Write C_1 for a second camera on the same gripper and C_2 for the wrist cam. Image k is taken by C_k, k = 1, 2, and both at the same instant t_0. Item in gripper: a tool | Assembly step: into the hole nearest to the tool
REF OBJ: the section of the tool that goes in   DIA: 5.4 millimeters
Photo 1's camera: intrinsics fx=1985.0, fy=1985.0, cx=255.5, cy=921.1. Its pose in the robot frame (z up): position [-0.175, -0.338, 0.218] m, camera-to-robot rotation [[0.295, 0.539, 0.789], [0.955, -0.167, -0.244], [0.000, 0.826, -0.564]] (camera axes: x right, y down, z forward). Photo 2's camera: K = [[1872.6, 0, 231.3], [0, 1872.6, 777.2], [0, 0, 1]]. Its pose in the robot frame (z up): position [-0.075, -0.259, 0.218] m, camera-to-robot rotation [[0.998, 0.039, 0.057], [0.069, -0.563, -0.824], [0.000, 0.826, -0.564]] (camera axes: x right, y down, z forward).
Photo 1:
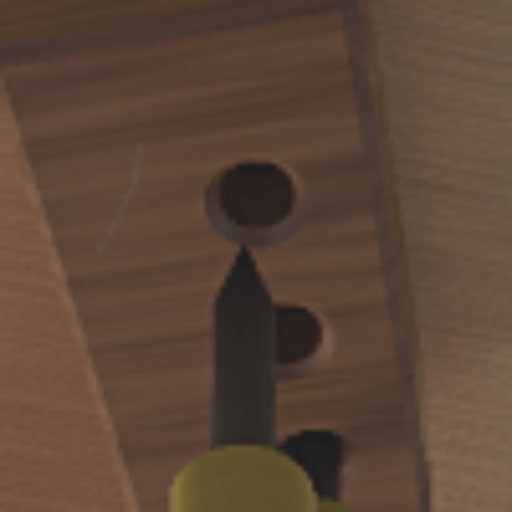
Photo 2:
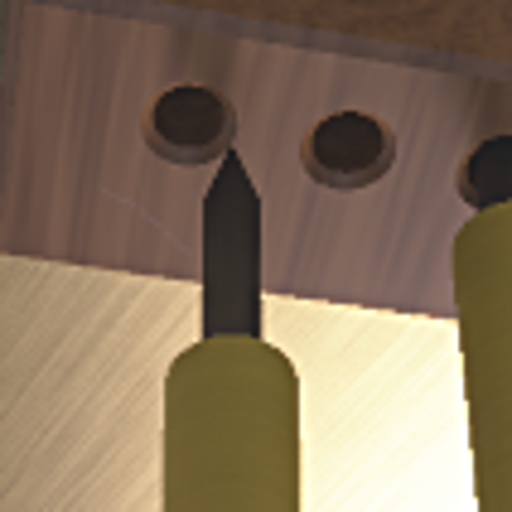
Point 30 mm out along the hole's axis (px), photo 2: (184, 346)
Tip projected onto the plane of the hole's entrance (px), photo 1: (244, 249)
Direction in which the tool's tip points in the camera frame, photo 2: [0.00, -0.83, 0.56]
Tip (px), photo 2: (231, 150)
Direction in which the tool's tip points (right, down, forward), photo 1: [0.00, -0.83, 0.56]
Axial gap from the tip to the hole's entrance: 0.1 mm
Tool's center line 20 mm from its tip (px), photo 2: (231, 293)
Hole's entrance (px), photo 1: (256, 203)
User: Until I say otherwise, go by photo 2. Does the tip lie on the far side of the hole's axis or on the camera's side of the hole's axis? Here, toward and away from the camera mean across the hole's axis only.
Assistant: Far side
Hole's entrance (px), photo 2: (188, 124)
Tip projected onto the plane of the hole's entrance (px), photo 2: (231, 149)
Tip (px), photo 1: (244, 250)
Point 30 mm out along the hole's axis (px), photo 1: (256, 438)
